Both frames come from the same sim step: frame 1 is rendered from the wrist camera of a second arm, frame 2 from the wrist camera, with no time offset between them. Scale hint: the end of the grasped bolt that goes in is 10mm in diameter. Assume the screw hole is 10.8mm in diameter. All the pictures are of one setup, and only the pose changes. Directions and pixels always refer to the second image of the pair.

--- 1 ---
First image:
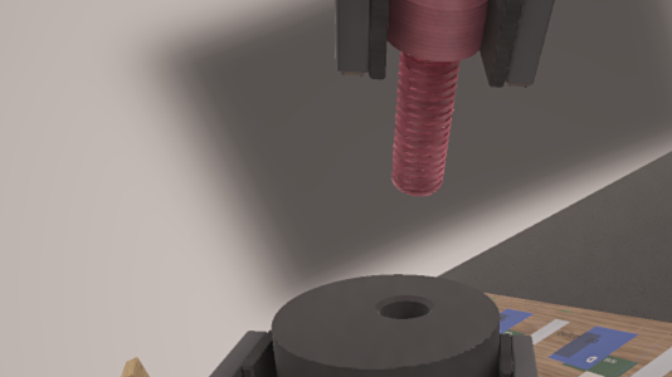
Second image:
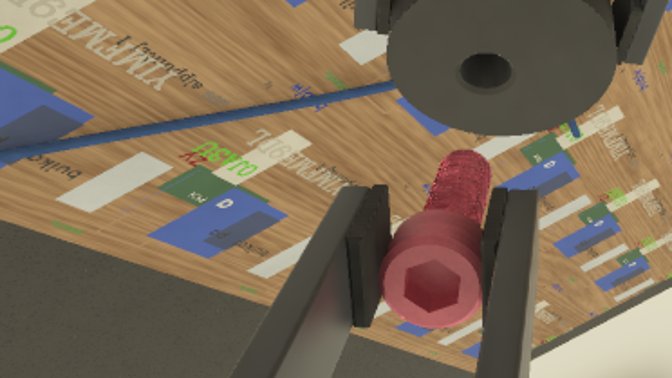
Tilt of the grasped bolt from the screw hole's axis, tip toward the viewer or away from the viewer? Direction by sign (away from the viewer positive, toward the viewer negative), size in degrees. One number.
28

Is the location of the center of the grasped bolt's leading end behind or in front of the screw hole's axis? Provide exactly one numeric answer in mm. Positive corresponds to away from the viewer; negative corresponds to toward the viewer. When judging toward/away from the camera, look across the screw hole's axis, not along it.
-3.8

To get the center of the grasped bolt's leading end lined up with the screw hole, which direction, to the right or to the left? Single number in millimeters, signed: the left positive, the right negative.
-3.3
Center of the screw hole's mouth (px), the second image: x=486, y=74
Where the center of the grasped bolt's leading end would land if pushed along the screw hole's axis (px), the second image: x=470, y=61
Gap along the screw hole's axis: 28.2 mm

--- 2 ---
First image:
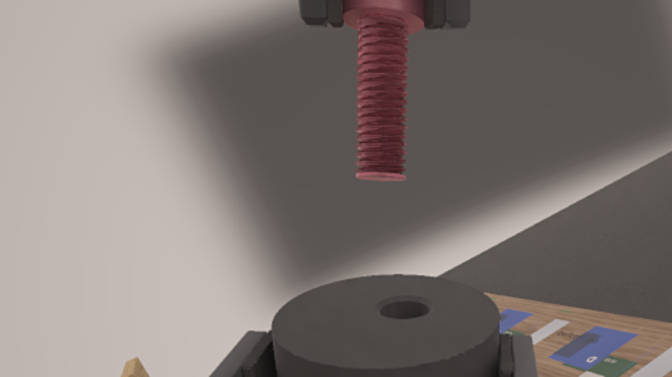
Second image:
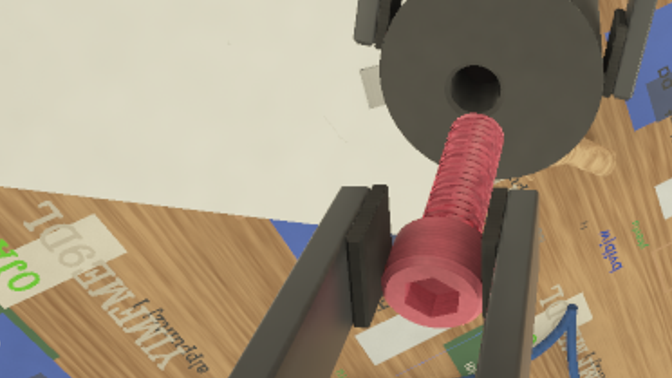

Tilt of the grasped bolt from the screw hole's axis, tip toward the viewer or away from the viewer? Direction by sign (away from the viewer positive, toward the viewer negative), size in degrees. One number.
-17

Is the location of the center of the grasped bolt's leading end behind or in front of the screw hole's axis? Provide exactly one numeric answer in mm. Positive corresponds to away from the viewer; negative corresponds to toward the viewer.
-3.0

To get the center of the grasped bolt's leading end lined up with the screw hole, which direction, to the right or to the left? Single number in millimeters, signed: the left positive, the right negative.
3.0
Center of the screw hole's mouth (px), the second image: x=474, y=90
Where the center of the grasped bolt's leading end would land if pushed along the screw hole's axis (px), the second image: x=492, y=82
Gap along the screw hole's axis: 28.3 mm

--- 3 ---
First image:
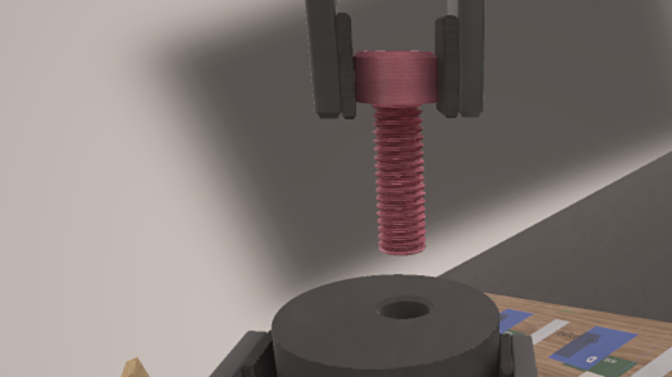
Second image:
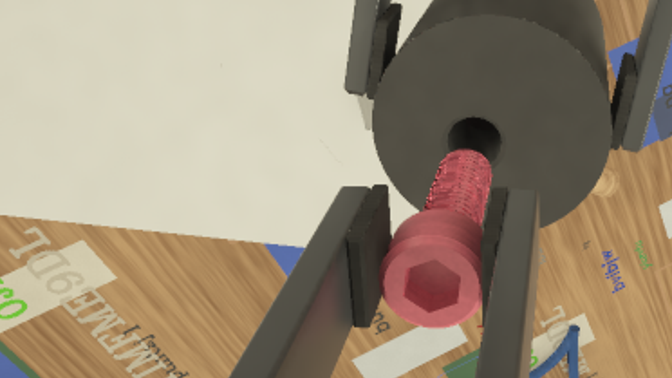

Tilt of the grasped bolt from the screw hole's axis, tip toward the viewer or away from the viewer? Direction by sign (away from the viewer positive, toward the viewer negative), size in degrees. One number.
0

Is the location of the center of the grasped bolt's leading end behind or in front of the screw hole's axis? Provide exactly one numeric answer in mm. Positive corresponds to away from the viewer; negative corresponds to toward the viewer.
0.0

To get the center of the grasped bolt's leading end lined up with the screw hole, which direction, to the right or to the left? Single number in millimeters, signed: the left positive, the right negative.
0.0
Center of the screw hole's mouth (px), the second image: x=474, y=144
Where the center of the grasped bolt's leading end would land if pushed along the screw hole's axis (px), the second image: x=474, y=144
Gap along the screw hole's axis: 13.2 mm

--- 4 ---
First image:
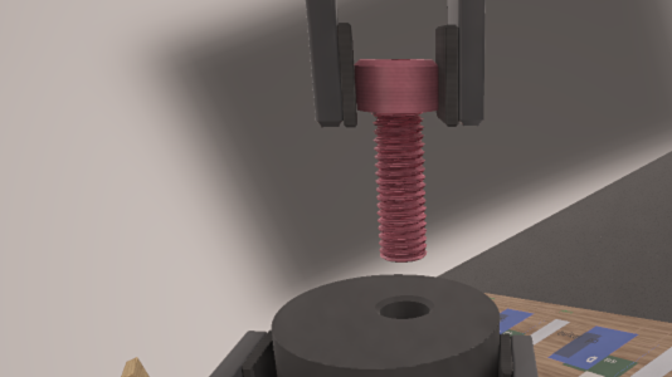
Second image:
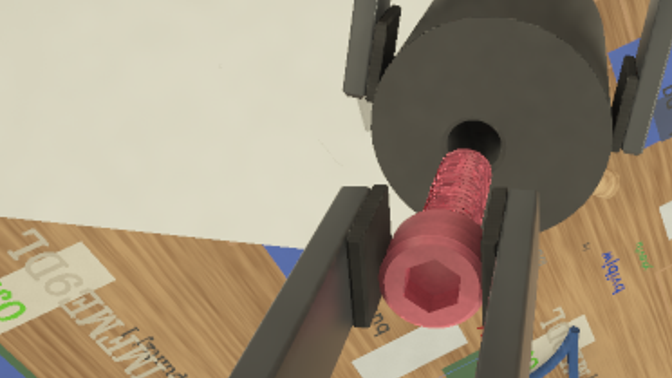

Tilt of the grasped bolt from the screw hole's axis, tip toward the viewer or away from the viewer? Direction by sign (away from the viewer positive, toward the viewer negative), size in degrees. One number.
0

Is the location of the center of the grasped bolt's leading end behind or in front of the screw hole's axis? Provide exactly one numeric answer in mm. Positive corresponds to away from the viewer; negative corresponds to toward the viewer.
-0.1

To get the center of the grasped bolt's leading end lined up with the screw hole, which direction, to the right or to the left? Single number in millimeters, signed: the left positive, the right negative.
-0.2
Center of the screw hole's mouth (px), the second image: x=473, y=147
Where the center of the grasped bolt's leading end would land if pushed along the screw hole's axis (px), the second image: x=472, y=147
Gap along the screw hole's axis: 11.7 mm

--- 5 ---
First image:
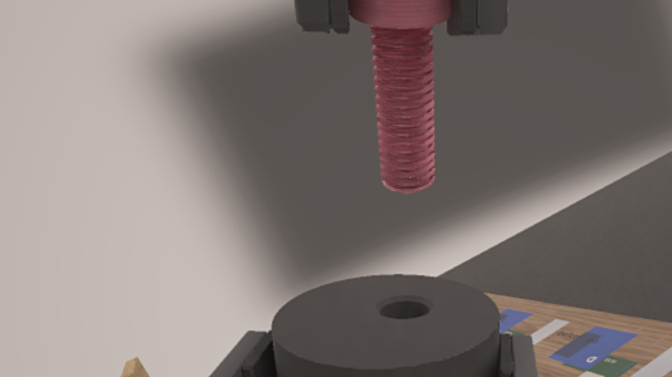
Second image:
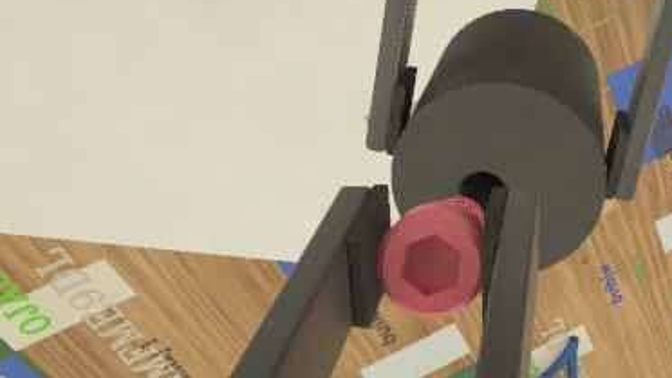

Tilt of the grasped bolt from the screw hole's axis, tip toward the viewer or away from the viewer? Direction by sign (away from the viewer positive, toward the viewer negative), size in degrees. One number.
19

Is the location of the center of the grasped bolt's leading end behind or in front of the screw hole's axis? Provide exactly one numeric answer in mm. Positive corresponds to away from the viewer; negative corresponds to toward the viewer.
-8.7

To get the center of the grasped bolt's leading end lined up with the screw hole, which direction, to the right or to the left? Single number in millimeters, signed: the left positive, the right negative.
-3.2
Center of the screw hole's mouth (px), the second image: x=482, y=195
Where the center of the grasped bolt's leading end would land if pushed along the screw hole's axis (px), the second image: x=477, y=157
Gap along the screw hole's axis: 29.4 mm
